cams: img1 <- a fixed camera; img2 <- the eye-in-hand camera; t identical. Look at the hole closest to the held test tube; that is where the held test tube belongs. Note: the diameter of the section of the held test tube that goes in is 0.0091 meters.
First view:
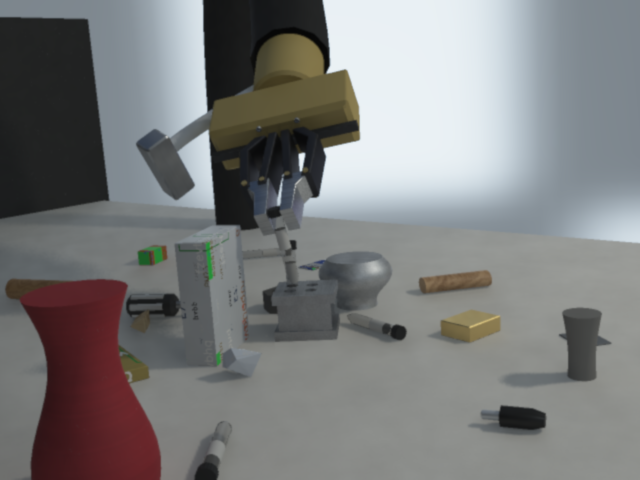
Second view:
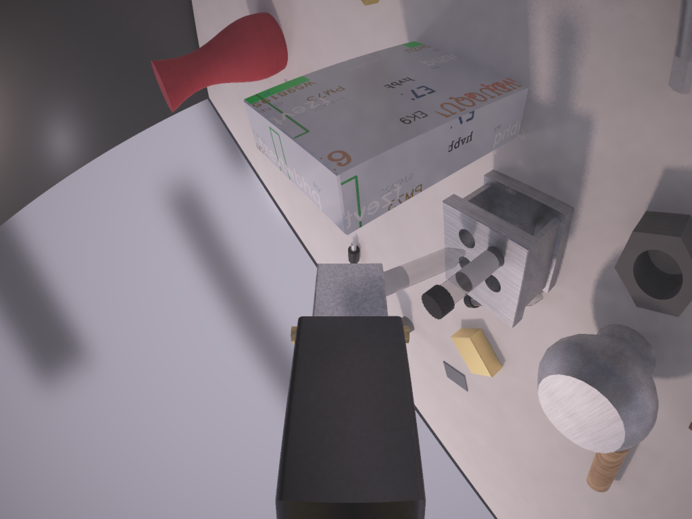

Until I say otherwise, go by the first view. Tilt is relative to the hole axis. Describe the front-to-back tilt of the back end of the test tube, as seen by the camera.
Leaning toward the camera
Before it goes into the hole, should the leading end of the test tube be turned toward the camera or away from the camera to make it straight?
toward
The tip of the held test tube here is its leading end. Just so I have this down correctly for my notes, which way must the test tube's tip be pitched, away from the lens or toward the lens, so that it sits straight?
Toward
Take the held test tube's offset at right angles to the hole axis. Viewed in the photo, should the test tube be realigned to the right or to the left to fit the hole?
Left
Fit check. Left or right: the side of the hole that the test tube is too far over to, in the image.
Right
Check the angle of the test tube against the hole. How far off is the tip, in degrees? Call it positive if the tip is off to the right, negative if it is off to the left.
+11°
